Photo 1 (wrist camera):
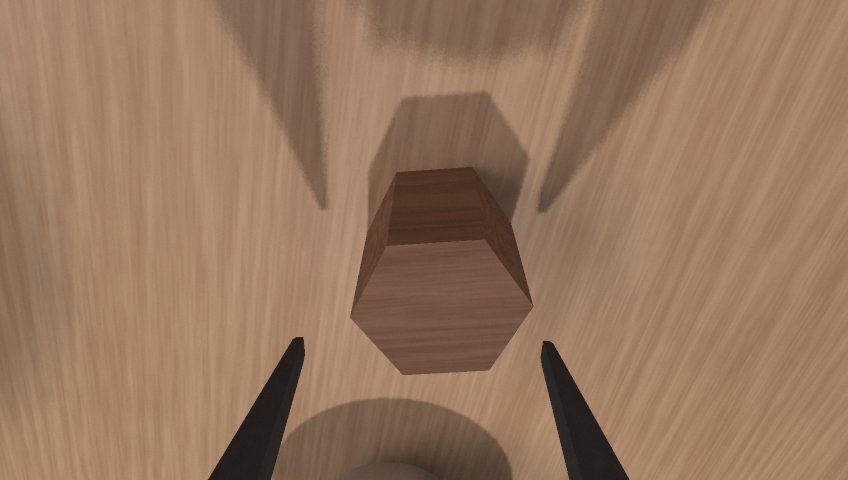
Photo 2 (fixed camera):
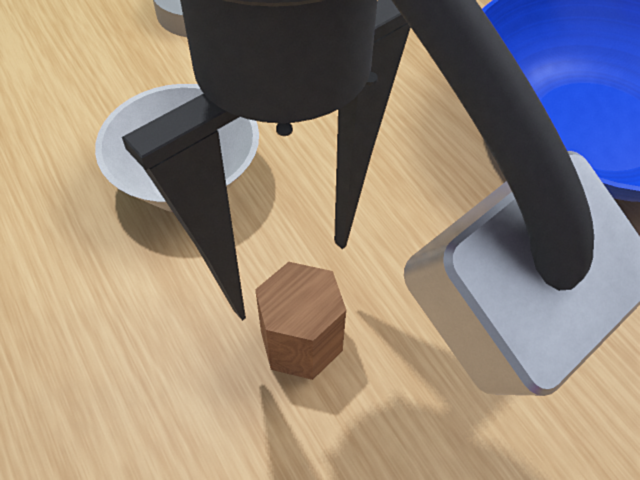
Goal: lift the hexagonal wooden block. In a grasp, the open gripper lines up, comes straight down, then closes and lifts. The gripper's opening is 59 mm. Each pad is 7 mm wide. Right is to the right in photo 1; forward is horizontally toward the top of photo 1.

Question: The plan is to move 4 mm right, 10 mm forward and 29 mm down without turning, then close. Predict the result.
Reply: It's held firmly, and lifts cleanly.

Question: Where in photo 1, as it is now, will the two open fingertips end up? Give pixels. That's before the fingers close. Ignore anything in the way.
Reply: (332, 250) and (540, 254)

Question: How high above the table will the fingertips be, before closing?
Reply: 14 mm
